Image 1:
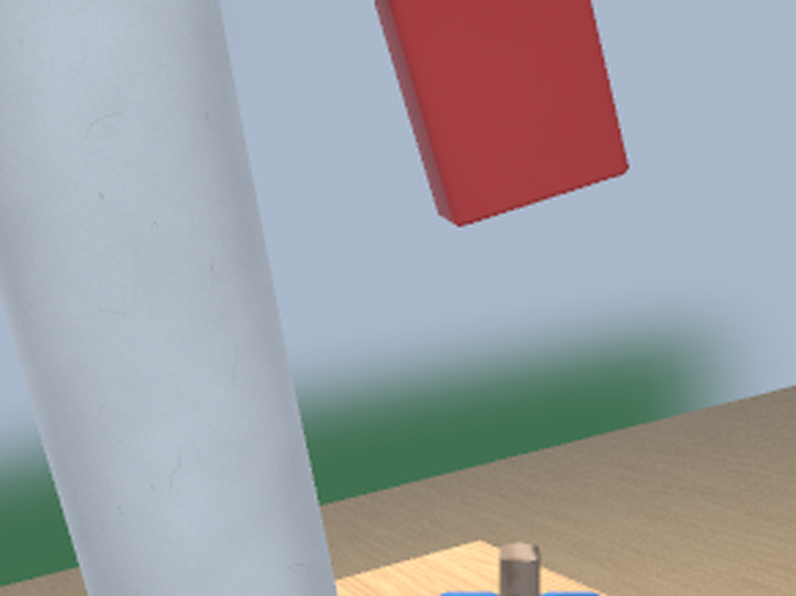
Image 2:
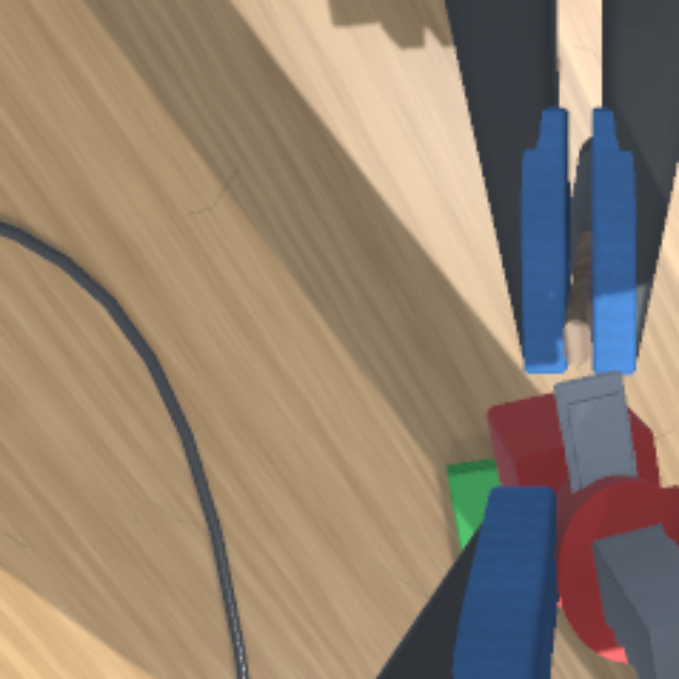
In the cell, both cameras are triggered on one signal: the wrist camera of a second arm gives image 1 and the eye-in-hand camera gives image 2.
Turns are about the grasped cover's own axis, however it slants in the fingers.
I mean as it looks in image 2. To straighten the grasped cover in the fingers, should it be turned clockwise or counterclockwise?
clockwise

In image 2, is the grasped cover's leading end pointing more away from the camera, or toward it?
away

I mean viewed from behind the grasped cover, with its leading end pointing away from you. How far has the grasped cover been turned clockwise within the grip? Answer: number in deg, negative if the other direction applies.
-9

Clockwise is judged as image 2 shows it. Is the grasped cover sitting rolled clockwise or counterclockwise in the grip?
counterclockwise
